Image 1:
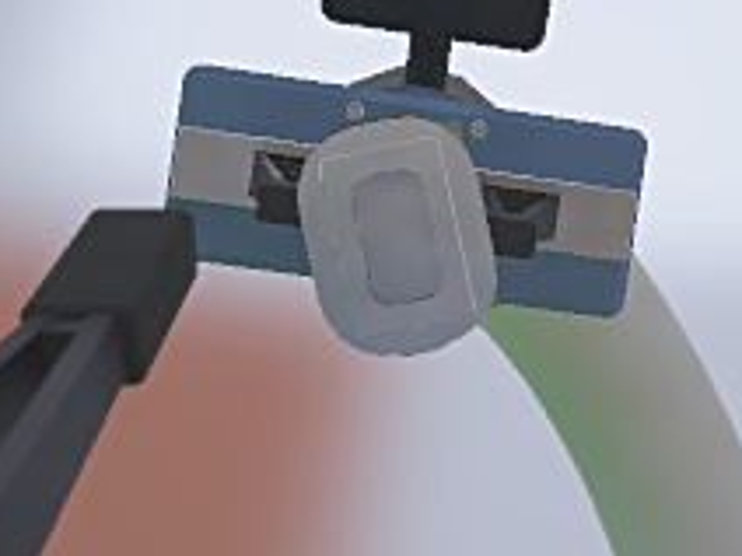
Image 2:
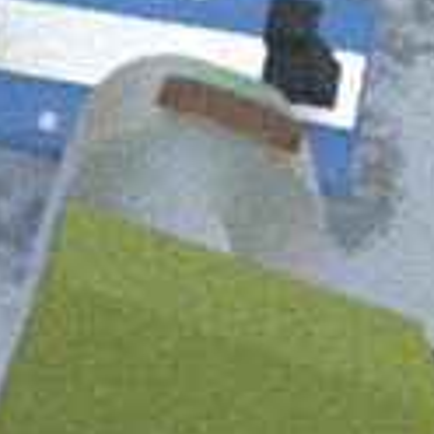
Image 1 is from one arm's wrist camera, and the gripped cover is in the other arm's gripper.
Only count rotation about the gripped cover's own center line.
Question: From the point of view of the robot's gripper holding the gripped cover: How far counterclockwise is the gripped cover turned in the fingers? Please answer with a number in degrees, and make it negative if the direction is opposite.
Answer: -21
